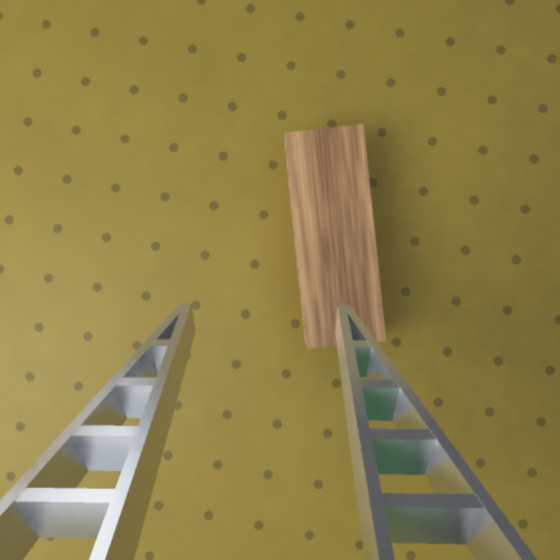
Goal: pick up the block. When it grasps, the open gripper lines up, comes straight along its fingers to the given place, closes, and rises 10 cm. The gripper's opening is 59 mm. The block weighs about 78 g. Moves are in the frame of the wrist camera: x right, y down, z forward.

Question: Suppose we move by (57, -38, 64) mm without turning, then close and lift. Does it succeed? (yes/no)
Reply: no

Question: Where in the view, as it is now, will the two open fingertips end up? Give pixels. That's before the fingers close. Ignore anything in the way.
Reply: (316, 241) and (421, 241)

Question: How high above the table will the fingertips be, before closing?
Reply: 13 mm

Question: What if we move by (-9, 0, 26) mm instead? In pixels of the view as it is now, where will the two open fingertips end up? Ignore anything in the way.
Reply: (186, 312) and (310, 313)

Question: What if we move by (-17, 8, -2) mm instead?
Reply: (150, 338) and (294, 339)
